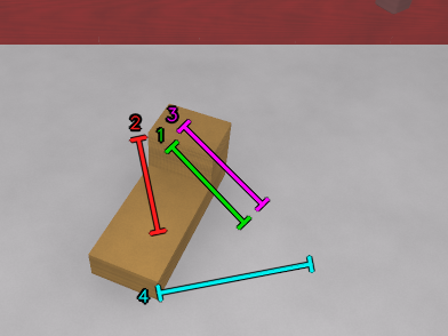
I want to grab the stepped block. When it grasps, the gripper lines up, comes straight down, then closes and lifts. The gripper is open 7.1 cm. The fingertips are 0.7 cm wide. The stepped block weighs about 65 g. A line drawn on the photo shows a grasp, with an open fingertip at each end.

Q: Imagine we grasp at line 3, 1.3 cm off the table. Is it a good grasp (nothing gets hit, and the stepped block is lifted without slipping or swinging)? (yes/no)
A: no
